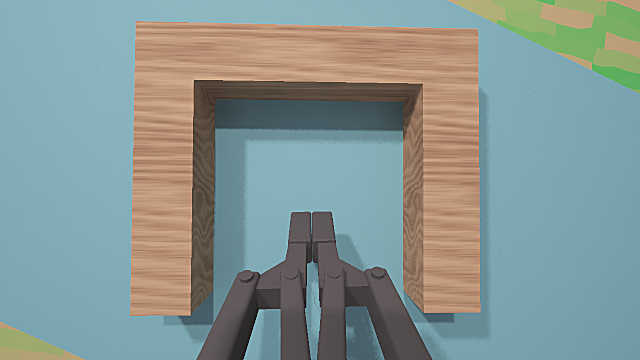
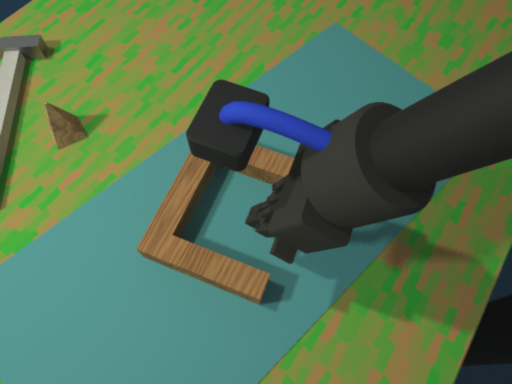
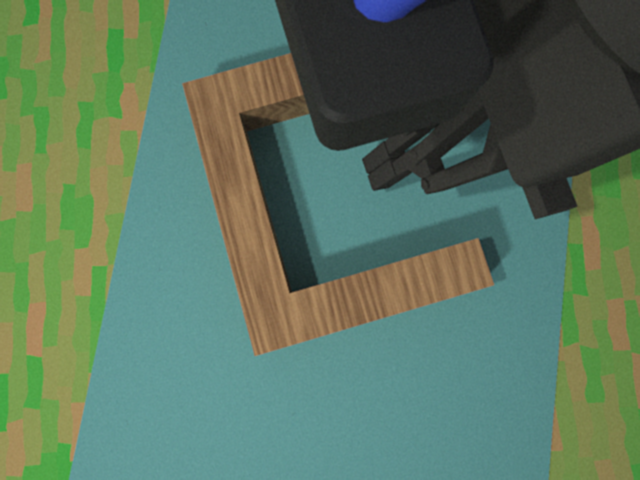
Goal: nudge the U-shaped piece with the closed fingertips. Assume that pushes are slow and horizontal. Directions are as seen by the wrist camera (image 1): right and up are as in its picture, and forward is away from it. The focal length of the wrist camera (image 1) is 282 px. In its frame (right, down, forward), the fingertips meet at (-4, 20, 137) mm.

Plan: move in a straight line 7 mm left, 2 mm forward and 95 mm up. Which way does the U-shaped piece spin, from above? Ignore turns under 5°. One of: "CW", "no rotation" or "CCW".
no rotation
